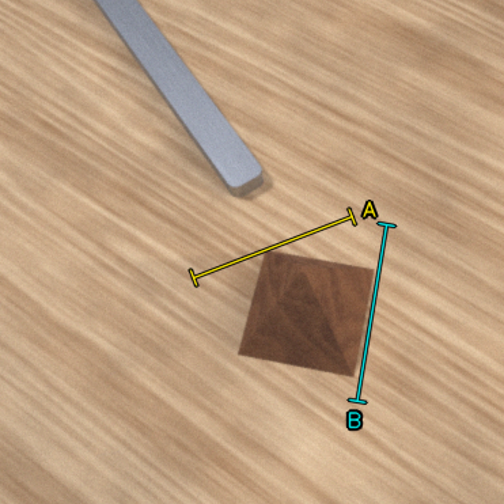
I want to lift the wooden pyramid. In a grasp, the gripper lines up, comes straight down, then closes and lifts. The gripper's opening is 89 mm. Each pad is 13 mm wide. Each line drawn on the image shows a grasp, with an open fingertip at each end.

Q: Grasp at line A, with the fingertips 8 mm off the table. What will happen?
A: It slips out of the fingers as they lift.
